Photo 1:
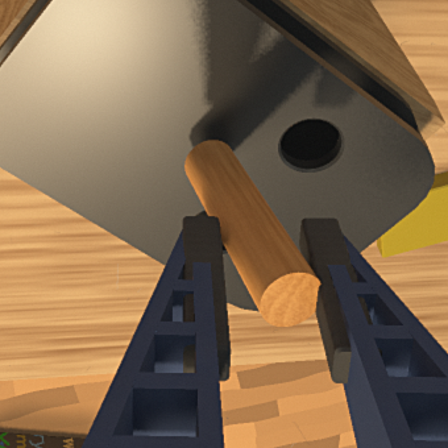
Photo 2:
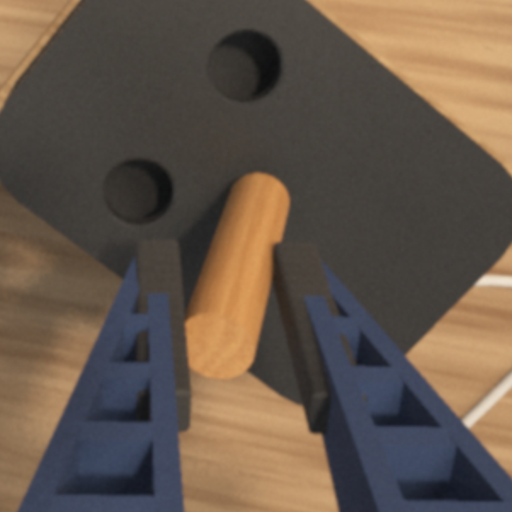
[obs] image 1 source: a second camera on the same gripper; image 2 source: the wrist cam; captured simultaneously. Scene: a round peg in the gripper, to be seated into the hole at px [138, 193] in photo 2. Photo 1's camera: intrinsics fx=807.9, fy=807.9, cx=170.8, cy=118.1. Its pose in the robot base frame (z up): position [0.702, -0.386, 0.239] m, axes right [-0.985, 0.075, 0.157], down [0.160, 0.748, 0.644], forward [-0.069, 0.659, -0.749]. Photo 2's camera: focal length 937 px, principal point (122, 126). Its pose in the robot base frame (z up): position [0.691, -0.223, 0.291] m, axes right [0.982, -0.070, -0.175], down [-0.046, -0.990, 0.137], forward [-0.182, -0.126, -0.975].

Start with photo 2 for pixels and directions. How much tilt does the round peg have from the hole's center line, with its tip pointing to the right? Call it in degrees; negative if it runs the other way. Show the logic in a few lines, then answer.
Tip at (259, 200)
30 mm back along its center line: (235, 281)
If it were straight, that would be at (284, 265)
The difference has a component of 50.9 px to the left
At about 6.21 px/mm, that's 50.9 / 6.21 = 8.2 mm
Its back end leans asin(8.2 / 30) = 16° that way, so its tip points to the right
Answer: 16
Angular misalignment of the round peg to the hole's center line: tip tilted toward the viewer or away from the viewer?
toward
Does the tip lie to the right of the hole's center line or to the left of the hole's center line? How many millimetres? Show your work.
Tip at (259, 200), hole at (138, 193)
Gap along the axis ≈ 5.6 mm
Pushed straight in, it lands at (255, 190)
Its miss has a component of 115.1 px to the right
Scale that way ≈ 5.08 px/mm
Offset = 115.1 / 5.08 = 22.7 mm
Answer: 22.7 mm right
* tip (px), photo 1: (209, 162)
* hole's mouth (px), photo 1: (311, 146)
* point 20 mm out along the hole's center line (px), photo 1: (324, 202)
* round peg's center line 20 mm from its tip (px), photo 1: (238, 211)
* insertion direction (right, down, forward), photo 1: [0.01, -0.54, 0.84]
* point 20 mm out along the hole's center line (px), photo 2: (139, 232)
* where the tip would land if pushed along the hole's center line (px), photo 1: (208, 148)
